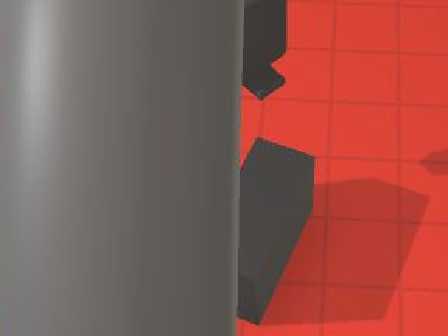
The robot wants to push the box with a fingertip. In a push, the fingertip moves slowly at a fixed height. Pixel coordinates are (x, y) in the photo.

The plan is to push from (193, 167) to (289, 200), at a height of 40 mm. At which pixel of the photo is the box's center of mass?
(257, 231)

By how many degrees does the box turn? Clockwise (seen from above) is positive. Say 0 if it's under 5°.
53
